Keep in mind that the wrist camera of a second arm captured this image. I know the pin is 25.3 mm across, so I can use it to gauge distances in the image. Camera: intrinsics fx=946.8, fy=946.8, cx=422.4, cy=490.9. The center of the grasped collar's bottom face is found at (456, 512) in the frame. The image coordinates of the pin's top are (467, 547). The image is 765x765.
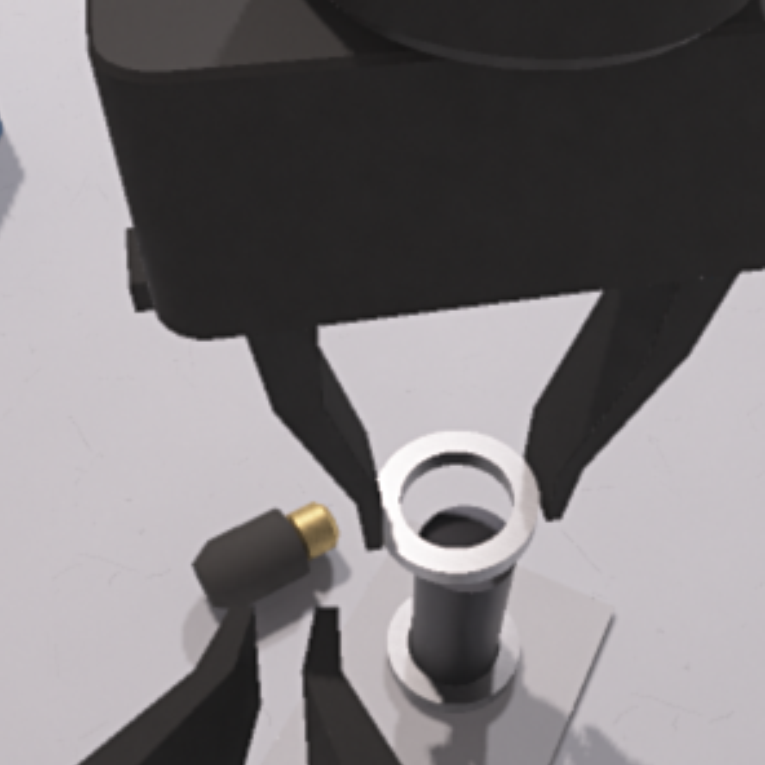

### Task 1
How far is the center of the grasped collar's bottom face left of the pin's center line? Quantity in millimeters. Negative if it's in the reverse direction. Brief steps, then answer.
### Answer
Bottom at (456, 512), pin at (467, 547)
Gap along the axis ≈ 10.0 mm
Pushed straight on, it lands at (453, 535)
Its miss has a component of 14.9 px left
Scale that way ≈ 4.05 px/mm
Offset = 14.9 / 4.05 = 3.7 mm
Answer: 3.7

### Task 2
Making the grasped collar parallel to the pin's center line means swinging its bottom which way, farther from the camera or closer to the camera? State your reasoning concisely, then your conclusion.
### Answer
If it were straight, the grasped collar would be seen about 35° from end-on
It's seen about 30° from end-on
Its top leans 35 - 30 = 5° closer to the camera, so its bottom points farther from the camera
Answer: Closer

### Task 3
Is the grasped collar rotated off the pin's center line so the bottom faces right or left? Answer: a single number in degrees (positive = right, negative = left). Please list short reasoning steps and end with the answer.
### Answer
Bottom at (456, 512)
10 mm back along its center line: (456, 490)
If it were straight, that would be at (459, 488)
The difference has a component of 2.7 px left
At about 4.33 px/mm, that's 2.7 / 4.33 = 0.6 mm
Its top leans asin(0.6 / 10) = 3° that way, so its bottom points right
Answer: 3

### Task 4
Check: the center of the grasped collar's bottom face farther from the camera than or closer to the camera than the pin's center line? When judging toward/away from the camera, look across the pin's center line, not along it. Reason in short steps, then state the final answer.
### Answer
Bottom at (456, 512), pin at (467, 547)
Gap along the axis ≈ 10.0 mm
Pushed straight on, it lands at (453, 535)
Its miss has a component of 10.1 px farther from the camera
Scale that way ≈ 3.4 px/mm
Offset = 10.1 / 3.4 = 3.0 mm
Answer: Farther

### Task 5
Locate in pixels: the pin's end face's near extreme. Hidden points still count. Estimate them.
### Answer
(461, 591)

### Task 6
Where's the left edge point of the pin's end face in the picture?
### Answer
(416, 540)

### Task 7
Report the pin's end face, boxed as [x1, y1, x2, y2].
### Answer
[416, 505, 518, 592]

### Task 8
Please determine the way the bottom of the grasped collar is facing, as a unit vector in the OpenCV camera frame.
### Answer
[0.03, 0.52, 0.85]
